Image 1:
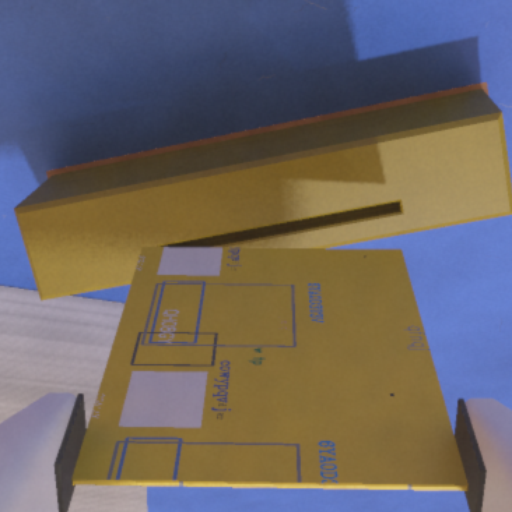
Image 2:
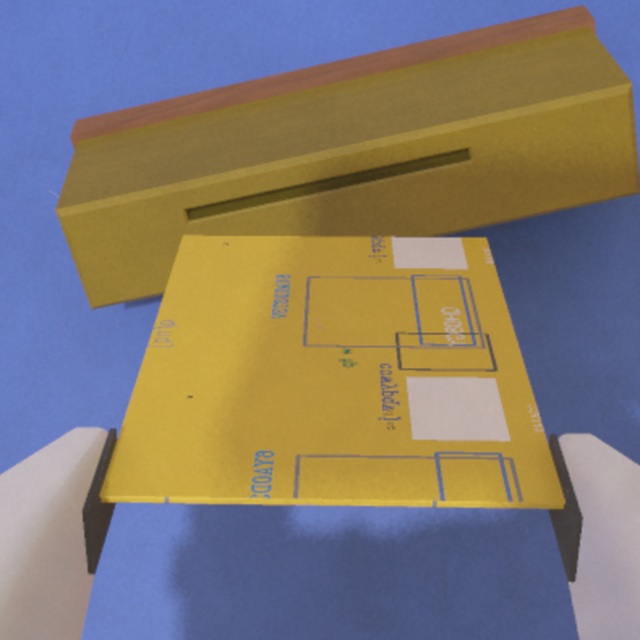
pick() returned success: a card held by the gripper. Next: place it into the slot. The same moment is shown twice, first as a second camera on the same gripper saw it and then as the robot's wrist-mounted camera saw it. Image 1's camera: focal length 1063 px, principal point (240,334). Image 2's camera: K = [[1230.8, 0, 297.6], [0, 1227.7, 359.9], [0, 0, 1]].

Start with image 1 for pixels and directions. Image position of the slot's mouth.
(278,229)

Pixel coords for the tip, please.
(271,249)

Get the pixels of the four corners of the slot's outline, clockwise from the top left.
(159,246), (399,201), (401,212), (161,256)

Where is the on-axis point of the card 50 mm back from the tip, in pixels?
(270,362)

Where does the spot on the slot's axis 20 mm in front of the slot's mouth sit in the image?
(273,255)

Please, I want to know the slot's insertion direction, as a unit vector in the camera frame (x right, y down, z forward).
[0.09, -0.36, 0.93]

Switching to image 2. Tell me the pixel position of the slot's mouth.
(327,186)

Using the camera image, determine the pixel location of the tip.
(334,238)

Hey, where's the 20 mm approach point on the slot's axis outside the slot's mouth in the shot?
(332,231)

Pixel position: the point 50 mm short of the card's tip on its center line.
(332,364)

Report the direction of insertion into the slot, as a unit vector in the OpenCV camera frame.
[-0.03, -0.53, 0.85]

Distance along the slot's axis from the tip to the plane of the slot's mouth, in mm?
20.2 mm

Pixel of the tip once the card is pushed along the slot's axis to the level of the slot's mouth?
(328,191)

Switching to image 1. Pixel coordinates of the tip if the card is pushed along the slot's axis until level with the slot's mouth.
(277,224)

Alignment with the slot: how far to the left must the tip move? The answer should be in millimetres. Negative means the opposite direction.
-0.5

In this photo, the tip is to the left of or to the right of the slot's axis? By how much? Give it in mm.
Left, 0.5 mm

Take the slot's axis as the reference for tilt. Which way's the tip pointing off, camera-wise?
Toward the camera.

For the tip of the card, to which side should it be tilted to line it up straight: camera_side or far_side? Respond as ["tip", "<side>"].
["tip", "far_side"]

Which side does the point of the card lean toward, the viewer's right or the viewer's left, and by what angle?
The viewer's left, 4°

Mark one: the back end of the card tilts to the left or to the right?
right

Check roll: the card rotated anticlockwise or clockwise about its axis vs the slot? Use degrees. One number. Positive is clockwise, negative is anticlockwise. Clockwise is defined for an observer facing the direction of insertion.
12

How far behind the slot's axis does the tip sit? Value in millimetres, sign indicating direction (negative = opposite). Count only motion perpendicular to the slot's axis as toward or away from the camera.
-1.1
